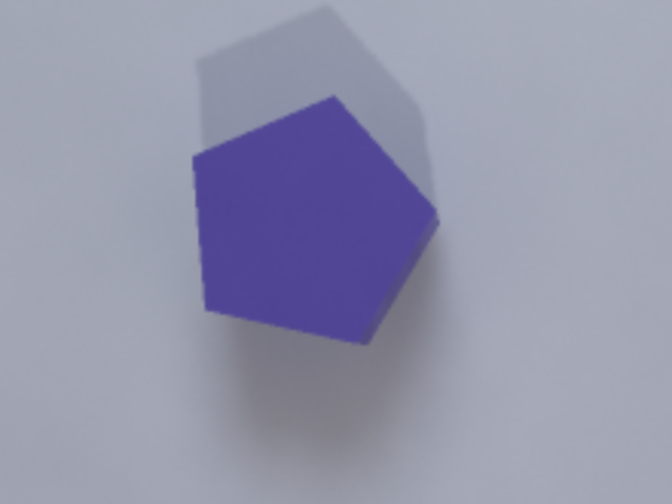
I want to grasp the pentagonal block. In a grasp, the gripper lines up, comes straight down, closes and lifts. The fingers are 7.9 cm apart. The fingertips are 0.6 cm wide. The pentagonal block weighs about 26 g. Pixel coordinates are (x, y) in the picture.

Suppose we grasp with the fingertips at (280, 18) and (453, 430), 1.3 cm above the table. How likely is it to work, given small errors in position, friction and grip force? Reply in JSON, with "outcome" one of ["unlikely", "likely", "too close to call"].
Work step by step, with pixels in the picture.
Way in: clear.
The fingers overlap it by 1.1 cm from their tips.
Width at the pads: 3.4 cm
Once gripped, the pads press on it about 20° from head-on.
Weight: about 26 g
Center of mass: (313, 229), 0.9 cm horizontally from the middle of where it's gripped
The pads can hold that.
Answer: {"outcome": "likely"}
